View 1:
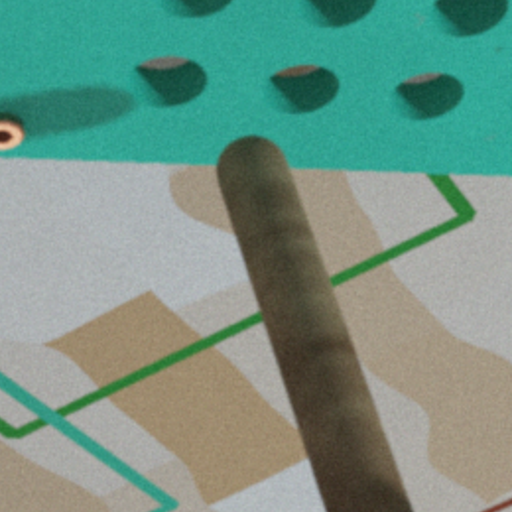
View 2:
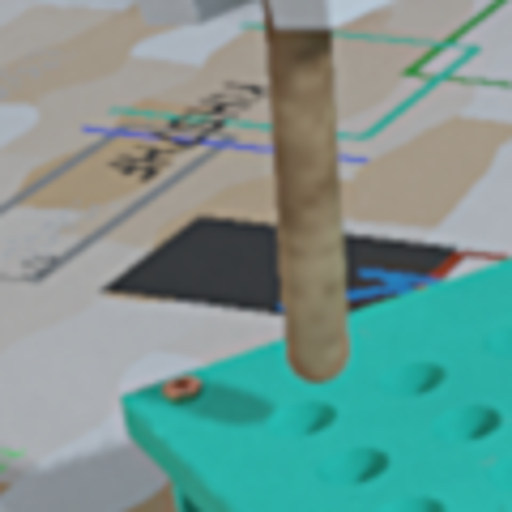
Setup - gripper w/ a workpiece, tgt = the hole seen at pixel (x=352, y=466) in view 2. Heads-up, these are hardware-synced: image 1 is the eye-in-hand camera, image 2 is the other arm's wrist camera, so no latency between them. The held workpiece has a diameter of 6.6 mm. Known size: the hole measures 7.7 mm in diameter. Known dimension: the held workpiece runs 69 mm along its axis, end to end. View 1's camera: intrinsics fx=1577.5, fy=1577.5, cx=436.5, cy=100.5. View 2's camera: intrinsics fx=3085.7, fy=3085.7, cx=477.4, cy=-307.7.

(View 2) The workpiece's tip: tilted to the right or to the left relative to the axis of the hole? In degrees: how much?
5.2 deg left
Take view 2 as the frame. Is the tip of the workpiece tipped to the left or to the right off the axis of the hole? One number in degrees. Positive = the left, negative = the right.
5.2
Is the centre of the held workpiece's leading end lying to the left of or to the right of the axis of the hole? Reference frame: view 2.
left
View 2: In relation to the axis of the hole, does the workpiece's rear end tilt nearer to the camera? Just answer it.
yes
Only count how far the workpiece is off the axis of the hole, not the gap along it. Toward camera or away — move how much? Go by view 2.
6.4 mm toward the camera.
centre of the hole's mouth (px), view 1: (300, 89)
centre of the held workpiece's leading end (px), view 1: (242, 143)
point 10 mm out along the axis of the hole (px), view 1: (314, 173)
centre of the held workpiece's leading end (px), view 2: (319, 378)
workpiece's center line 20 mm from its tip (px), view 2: (309, 209)
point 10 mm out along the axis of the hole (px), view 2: (338, 377)
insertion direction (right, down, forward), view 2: [0.14, 0.96, 0.25]
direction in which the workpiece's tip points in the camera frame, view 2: [0.03, 0.93, 0.36]
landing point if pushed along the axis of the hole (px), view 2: (329, 440)
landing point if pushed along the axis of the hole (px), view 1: (234, 83)
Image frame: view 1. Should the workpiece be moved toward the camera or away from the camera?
away from the camera
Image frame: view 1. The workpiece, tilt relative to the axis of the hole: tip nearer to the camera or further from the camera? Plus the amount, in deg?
0.6 deg nearer
